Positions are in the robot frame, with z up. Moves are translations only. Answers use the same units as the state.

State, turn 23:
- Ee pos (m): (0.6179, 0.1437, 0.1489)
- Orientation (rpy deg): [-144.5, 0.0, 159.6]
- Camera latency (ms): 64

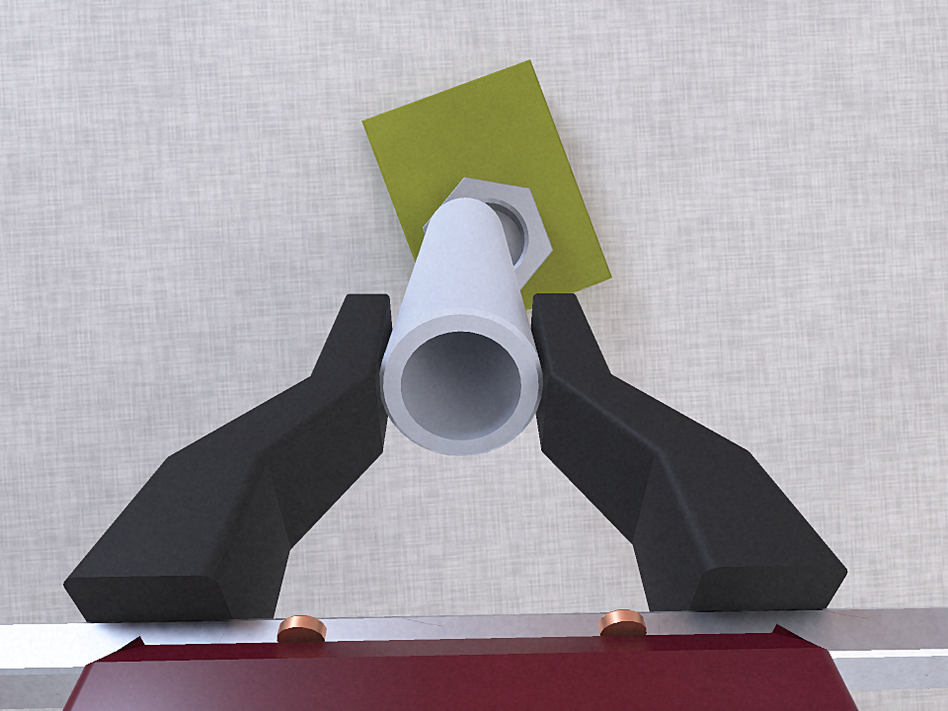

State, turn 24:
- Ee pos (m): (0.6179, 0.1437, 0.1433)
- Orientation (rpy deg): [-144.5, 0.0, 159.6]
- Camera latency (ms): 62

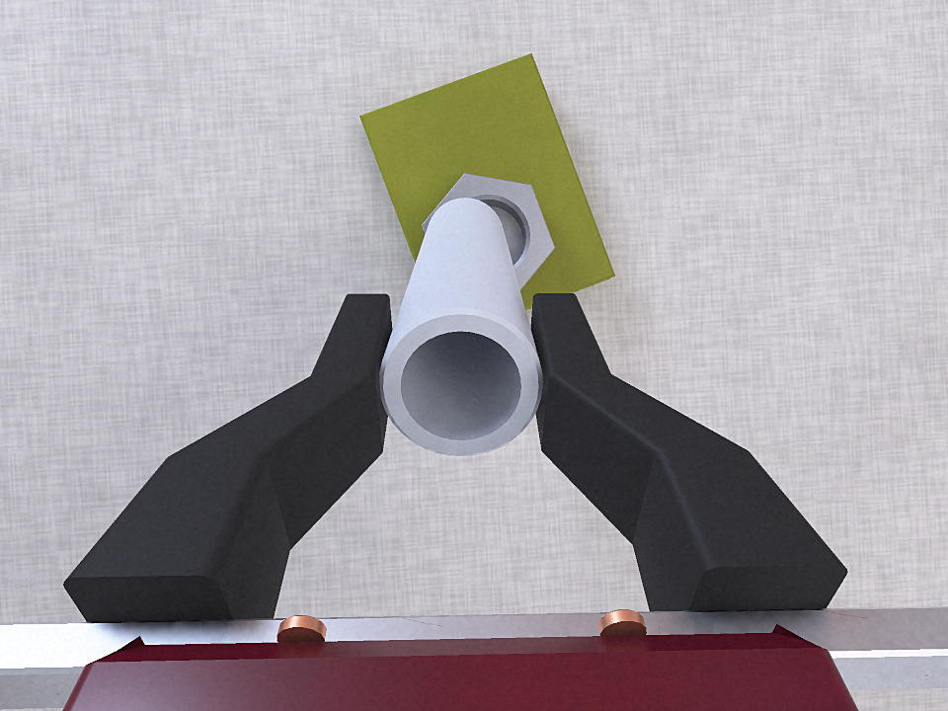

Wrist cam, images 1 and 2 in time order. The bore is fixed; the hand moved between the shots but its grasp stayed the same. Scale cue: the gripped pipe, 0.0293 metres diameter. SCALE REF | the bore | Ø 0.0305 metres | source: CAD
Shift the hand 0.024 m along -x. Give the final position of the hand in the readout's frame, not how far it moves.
(0.5939, 0.1437, 0.1433)
